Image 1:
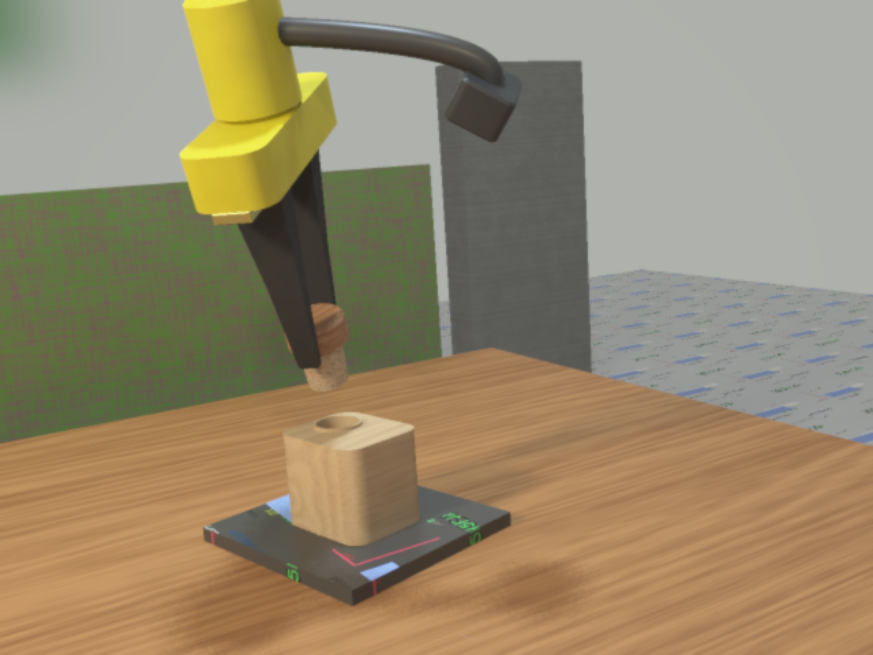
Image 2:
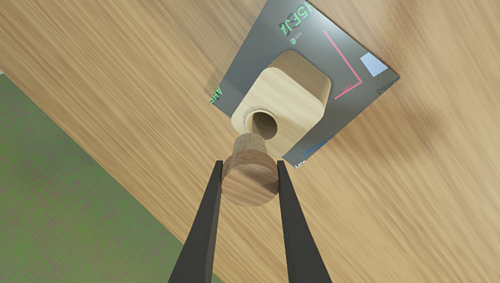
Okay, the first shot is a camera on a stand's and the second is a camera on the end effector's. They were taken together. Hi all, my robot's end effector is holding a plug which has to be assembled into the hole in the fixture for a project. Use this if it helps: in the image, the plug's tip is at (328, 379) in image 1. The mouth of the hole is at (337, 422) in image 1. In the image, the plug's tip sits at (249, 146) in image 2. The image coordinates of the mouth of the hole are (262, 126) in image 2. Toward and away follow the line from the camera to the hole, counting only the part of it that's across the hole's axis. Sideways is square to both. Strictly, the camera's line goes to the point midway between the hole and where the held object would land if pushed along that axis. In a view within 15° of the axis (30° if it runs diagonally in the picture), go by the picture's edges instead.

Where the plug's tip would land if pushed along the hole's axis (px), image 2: (260, 129)
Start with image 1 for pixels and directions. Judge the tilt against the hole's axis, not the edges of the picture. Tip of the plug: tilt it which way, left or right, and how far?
8° to the left
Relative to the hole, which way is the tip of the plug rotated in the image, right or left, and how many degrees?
Right, 8 degrees
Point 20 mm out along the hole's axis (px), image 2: (254, 138)
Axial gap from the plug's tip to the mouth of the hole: 27.2 mm
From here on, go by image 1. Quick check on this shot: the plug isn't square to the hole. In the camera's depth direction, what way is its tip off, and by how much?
Away from the camera, 19°
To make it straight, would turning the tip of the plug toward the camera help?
Yes
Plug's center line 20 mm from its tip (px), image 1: (321, 352)
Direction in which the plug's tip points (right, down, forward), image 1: [0.15, 0.85, 0.50]
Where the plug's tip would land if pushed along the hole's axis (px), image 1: (332, 421)
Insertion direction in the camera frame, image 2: [0.35, -0.51, 0.79]
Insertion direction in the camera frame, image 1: [0.06, 0.98, 0.19]
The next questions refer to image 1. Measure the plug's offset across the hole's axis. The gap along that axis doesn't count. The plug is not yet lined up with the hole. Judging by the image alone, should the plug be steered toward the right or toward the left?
Toward the right
